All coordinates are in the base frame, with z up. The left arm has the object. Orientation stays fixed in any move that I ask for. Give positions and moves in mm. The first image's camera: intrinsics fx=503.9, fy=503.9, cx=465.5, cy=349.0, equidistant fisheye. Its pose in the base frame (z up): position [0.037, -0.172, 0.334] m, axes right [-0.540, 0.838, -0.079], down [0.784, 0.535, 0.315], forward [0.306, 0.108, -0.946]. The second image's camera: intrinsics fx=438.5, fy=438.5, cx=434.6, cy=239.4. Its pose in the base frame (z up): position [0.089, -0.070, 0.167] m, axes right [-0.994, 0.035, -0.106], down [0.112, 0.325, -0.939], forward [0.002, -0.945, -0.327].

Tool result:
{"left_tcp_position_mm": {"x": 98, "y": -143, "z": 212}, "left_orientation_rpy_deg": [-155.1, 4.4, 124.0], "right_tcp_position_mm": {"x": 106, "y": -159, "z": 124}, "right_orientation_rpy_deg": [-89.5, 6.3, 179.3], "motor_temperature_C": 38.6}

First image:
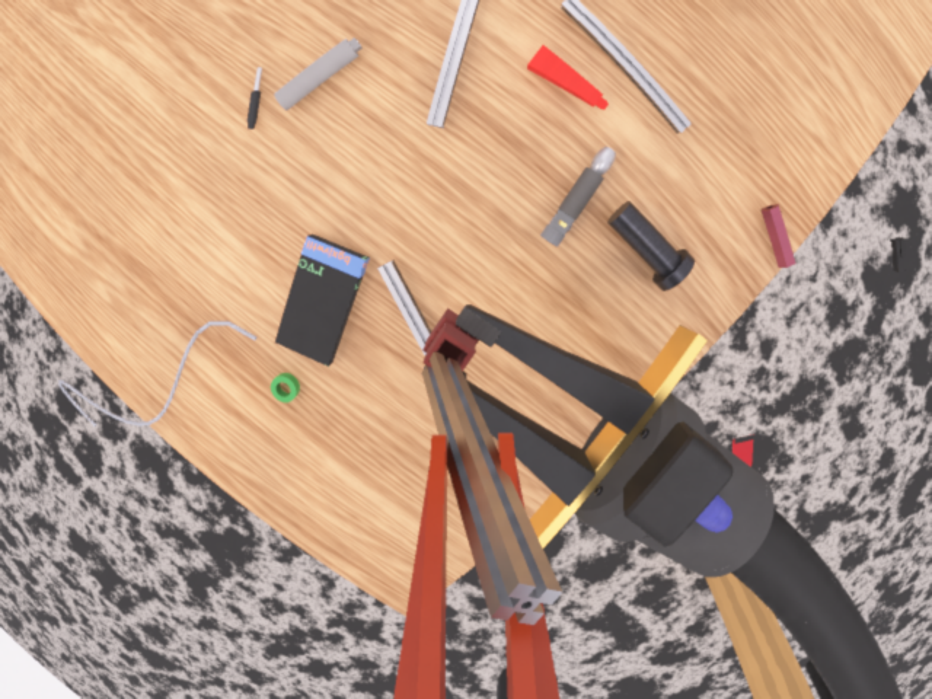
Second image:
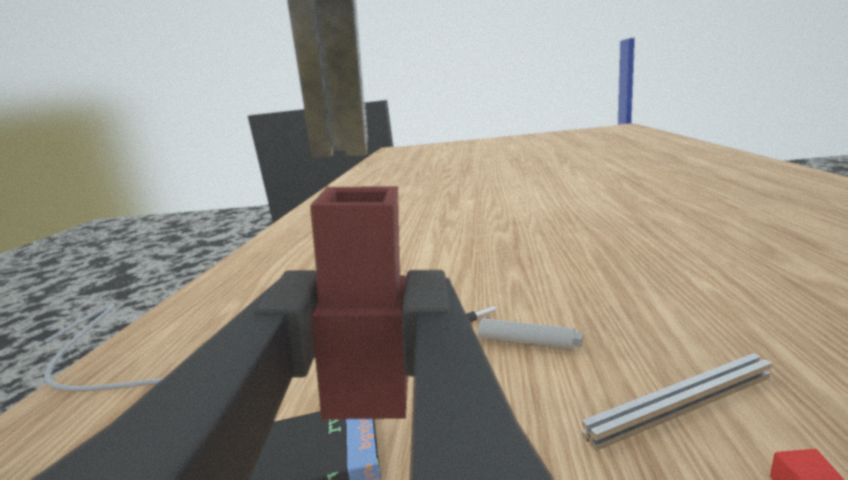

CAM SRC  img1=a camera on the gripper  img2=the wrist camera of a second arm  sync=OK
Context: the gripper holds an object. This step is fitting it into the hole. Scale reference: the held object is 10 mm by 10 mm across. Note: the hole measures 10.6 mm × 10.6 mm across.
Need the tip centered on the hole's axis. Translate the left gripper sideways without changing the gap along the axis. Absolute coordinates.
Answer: {"x": 95, "y": -141, "z": 212}

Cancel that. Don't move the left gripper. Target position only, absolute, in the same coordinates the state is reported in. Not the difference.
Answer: {"x": 98, "y": -143, "z": 212}
